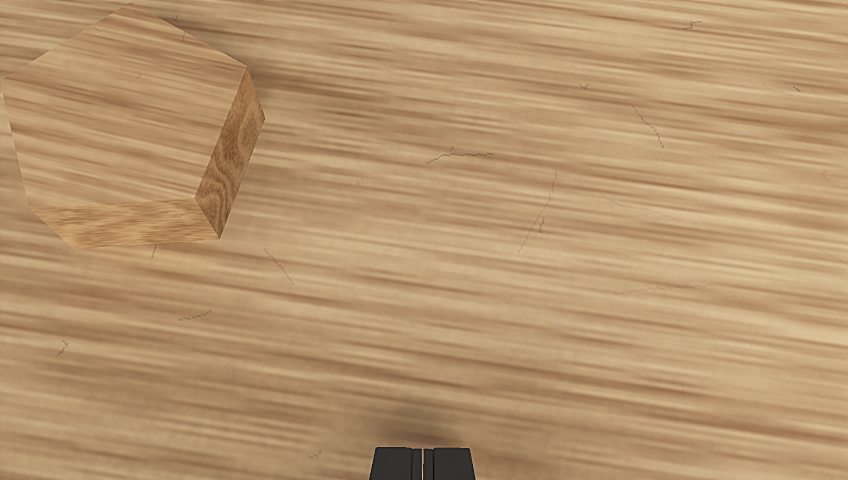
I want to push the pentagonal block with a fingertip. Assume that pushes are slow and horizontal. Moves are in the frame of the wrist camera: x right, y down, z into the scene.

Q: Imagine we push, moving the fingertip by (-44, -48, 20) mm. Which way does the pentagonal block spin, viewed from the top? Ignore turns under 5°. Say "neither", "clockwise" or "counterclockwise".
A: neither

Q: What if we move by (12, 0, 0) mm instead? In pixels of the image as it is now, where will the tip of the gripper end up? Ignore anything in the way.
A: (502, 478)

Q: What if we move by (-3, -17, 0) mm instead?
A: (400, 368)

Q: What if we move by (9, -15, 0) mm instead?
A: (480, 375)
